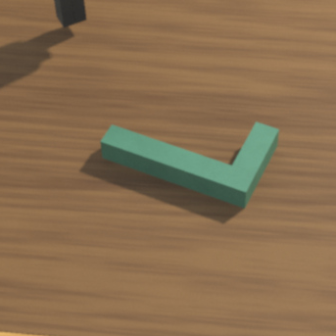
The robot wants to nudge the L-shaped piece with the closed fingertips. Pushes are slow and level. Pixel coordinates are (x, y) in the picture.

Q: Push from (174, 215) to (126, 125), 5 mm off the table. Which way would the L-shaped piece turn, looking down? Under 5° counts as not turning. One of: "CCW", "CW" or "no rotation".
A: CW
